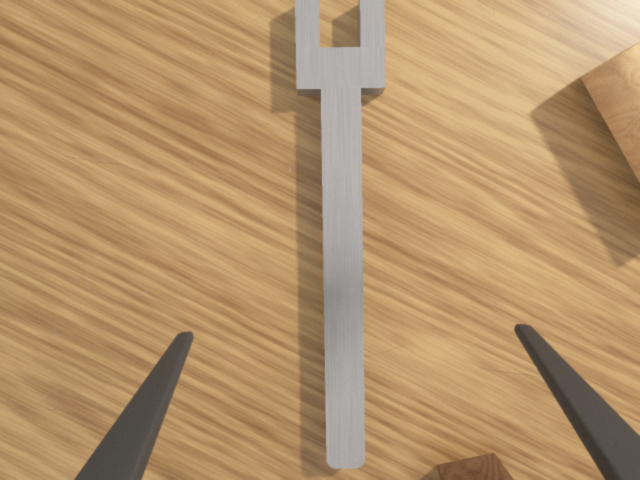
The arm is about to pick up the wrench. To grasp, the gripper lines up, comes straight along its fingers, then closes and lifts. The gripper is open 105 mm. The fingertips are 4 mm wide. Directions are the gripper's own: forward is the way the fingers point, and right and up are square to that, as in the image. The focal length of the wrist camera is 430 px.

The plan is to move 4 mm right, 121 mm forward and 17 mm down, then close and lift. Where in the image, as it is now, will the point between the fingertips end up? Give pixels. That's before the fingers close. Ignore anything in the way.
[343, 220]

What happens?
It's held firmly, and lifts cleanly.
